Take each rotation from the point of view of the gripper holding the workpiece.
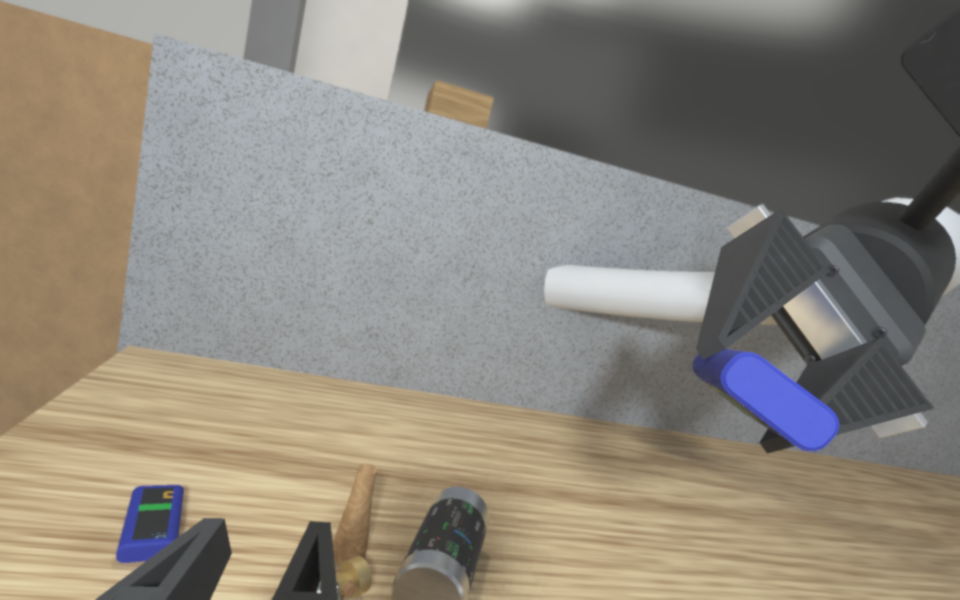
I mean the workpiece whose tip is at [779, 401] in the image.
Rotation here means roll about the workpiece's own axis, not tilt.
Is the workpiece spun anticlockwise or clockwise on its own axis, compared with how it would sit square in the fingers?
Clockwise

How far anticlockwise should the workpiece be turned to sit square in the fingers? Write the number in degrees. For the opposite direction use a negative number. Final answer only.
19
